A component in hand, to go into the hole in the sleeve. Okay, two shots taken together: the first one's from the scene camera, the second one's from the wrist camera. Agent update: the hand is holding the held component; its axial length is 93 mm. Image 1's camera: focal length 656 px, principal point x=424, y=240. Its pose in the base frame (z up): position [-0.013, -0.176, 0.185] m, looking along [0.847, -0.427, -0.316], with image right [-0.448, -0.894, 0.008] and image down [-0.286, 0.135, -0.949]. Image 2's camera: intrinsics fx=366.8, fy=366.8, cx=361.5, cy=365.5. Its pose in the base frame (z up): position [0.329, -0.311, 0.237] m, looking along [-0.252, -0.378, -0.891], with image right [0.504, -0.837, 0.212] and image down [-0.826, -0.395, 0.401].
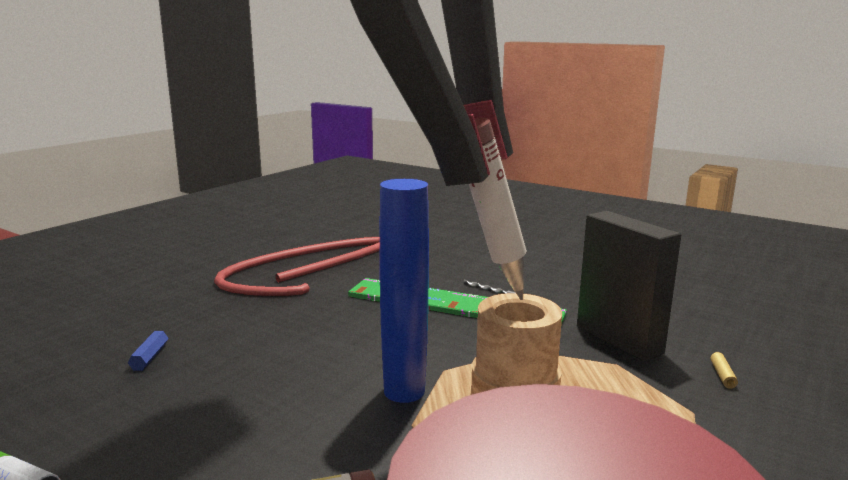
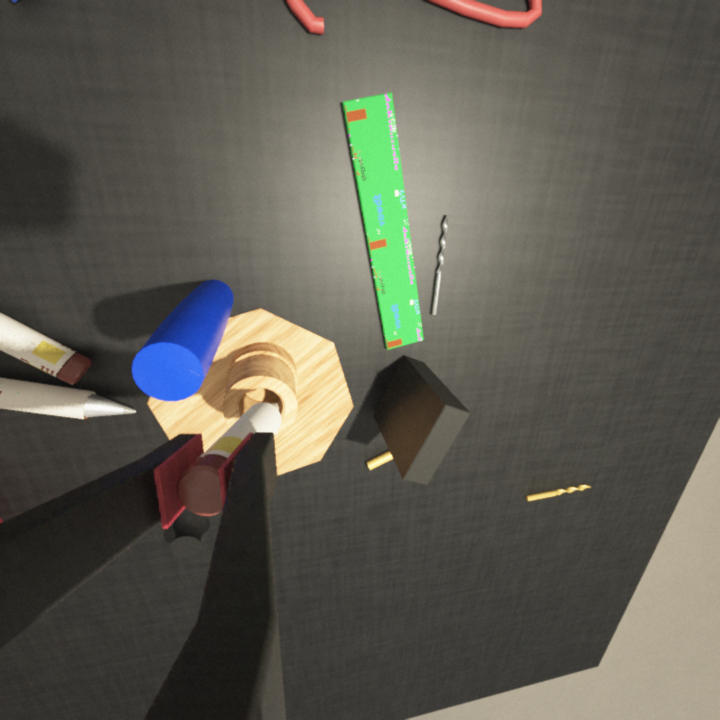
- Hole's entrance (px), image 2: x=260, y=408
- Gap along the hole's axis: 2 mm
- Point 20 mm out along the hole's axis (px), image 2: x=259, y=428
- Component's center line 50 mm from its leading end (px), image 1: x=495, y=209
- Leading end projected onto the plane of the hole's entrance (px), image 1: x=521, y=302
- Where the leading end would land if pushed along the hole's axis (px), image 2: x=276, y=402
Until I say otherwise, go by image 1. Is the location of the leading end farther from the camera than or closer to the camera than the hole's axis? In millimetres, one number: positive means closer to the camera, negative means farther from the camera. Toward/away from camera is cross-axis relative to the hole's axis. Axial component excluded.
-9
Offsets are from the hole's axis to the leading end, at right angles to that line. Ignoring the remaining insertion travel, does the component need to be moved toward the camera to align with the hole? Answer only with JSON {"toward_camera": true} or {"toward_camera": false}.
{"toward_camera": true}
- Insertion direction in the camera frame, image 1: [-0.01, 0.95, 0.32]
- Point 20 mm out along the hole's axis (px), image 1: x=522, y=271
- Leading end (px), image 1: x=521, y=299
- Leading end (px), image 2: x=276, y=403
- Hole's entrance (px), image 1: x=519, y=309
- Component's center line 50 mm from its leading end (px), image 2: x=247, y=438
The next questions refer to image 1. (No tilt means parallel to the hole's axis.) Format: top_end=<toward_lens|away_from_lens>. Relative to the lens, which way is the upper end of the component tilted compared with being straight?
top_end=toward_lens
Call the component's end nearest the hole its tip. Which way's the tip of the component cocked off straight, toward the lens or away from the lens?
Away
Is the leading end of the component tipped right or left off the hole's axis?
Right
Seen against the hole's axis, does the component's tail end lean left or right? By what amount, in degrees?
Left, 17°
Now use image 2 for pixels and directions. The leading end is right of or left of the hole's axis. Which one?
Right
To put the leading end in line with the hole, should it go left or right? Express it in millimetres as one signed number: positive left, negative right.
8
